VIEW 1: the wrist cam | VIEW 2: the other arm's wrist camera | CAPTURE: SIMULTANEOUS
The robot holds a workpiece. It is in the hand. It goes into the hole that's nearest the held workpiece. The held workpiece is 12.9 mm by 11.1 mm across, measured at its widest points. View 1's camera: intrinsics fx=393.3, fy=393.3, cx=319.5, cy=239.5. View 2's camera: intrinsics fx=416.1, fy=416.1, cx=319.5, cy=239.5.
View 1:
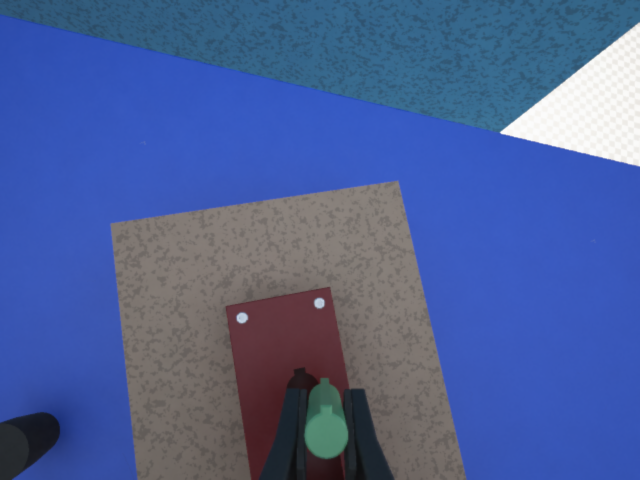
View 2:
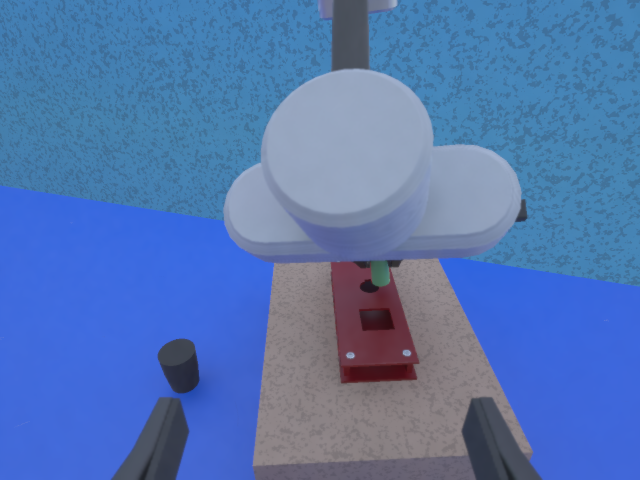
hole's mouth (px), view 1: (303,390)
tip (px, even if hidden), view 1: (324,399)
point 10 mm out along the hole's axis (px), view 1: (305,396)
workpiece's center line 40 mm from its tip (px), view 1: (326,434)
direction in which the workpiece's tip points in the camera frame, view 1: [0.00, 0.17, 0.99]
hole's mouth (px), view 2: (369,286)
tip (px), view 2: (381,281)
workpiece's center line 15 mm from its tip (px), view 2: (379,261)
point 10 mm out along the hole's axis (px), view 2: (369,274)
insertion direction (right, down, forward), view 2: [0.03, 0.85, 0.52]
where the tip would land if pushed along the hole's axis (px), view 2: (380,289)
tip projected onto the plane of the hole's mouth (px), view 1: (322,395)

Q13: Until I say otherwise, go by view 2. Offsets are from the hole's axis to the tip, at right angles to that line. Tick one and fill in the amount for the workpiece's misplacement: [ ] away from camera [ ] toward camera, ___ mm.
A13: Toward camera, 2.0 mm

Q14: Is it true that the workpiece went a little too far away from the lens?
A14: No

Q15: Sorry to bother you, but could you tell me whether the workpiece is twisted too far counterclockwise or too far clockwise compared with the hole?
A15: Clockwise

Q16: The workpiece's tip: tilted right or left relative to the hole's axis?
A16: right

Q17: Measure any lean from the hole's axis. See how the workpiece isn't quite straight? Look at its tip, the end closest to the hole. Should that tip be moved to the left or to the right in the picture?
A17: Left

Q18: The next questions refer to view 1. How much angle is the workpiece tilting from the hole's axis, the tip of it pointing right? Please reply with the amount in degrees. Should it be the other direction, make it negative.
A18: 7

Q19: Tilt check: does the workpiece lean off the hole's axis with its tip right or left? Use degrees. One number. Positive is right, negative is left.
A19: 7
